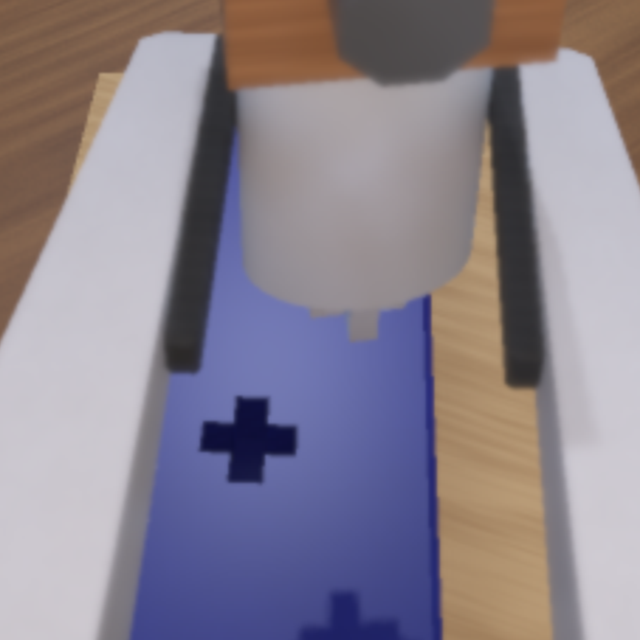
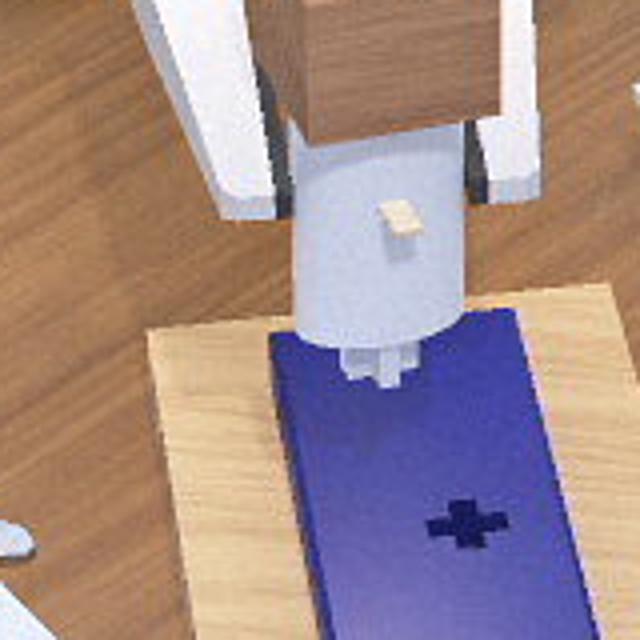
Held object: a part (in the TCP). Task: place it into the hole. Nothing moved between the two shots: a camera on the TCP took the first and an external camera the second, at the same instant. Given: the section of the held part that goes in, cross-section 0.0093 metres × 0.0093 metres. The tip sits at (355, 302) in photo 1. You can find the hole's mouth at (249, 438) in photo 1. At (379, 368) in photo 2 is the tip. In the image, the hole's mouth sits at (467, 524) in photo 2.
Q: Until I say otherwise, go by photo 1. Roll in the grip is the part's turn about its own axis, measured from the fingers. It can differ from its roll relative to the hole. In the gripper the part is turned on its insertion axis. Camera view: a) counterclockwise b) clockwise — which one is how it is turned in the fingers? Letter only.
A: a

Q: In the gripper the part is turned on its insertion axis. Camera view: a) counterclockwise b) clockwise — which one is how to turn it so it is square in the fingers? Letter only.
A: b
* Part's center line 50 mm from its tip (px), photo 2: (375, 21)

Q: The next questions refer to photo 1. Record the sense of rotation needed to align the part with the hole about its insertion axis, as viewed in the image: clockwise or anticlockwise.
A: clockwise
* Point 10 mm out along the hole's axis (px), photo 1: (250, 380)
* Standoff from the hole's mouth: 25 mm
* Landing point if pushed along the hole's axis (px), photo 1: (343, 455)
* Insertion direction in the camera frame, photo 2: [0.05, 0.81, 0.58]
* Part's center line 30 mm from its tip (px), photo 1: (365, 77)

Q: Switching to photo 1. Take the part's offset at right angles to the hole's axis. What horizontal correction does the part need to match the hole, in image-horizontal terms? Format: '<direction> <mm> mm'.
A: left 10 mm

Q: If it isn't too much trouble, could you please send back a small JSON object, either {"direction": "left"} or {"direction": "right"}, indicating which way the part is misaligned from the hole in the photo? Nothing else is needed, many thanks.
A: {"direction": "right"}

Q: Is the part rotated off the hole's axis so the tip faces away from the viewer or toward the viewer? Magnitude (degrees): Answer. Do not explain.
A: Away, 2.2 deg
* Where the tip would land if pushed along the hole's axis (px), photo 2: (386, 525)
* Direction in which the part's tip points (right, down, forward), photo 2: [0.03, 0.84, 0.55]

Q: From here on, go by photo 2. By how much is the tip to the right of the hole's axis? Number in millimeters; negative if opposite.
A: -10

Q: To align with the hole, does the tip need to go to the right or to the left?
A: Right
